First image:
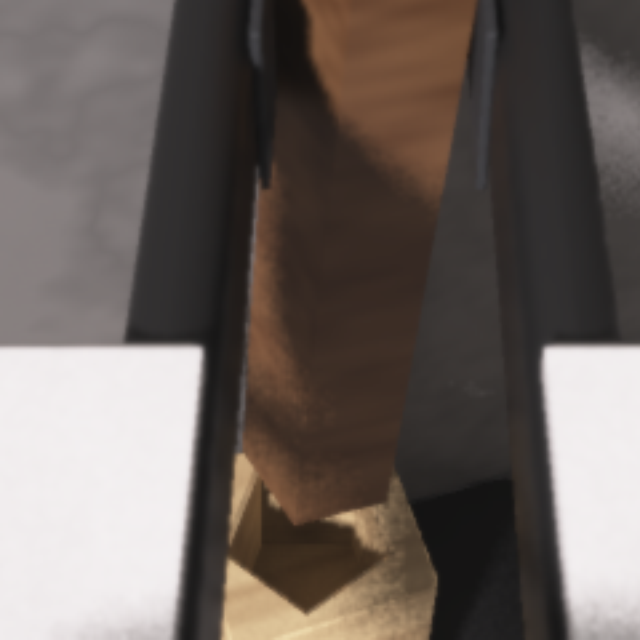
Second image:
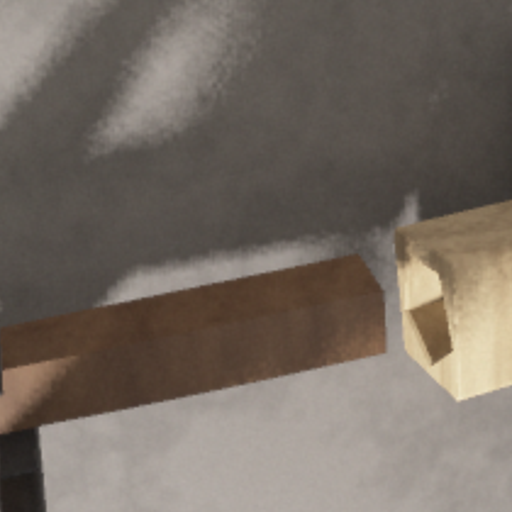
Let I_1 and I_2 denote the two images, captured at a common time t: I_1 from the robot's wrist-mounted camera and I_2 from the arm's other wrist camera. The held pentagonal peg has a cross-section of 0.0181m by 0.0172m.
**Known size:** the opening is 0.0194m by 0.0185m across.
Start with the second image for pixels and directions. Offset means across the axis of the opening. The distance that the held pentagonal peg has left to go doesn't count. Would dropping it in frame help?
Yes
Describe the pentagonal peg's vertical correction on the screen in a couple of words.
Move it down
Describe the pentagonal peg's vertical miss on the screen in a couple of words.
Too far up
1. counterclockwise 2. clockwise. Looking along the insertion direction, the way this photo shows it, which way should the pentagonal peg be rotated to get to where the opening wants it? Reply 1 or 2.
1
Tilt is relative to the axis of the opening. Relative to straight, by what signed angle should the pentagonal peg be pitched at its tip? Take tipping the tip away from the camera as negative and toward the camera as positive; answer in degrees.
+2°
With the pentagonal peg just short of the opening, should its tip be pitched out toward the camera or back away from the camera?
Out toward the camera
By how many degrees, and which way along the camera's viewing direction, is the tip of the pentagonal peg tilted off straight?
2° away from the camera
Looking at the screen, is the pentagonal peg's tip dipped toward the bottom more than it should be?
Yes
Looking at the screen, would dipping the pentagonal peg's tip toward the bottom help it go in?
No
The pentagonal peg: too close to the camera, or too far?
Too far
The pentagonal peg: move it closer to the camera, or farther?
Closer
